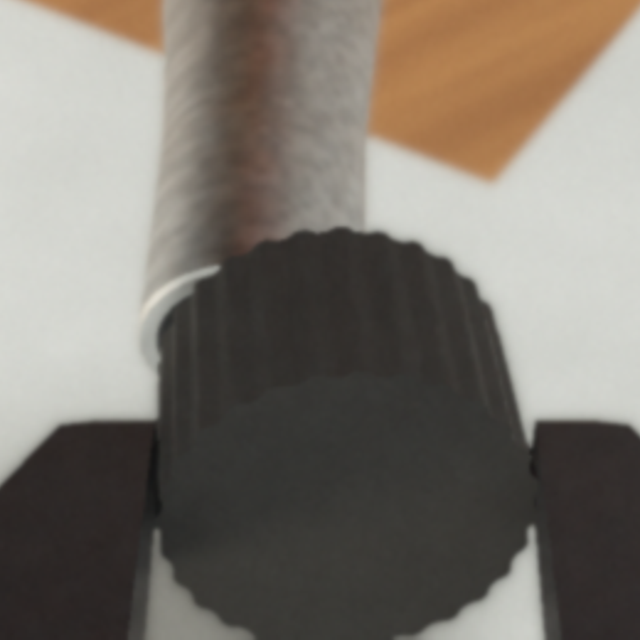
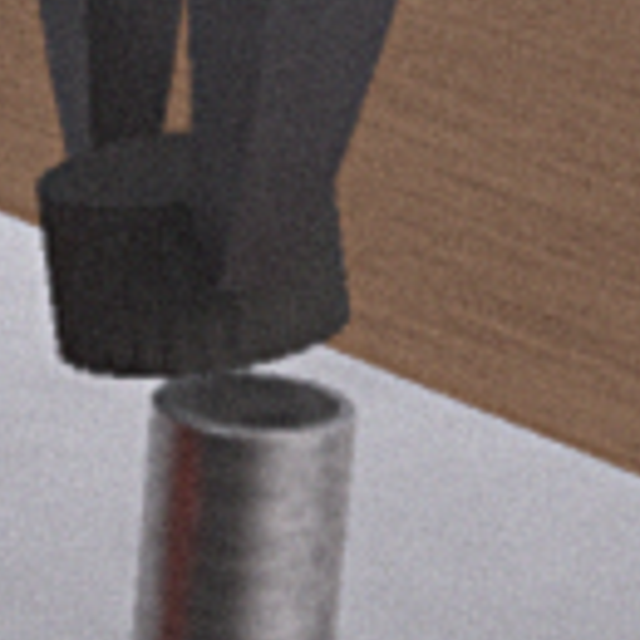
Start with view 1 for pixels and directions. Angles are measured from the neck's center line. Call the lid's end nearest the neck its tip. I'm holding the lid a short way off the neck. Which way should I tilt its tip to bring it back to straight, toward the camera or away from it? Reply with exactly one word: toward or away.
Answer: toward

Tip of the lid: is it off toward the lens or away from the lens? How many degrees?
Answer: Away from the lens, 10°

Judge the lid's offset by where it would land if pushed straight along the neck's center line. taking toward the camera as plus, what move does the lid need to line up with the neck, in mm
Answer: -2.5 mm

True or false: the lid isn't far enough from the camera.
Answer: True

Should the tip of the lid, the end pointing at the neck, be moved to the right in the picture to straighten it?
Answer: Yes

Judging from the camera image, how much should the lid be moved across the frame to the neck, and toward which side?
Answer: 5.2 mm toward the left

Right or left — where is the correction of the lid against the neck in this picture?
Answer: Left

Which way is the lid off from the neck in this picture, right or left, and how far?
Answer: Right, 5.2 mm
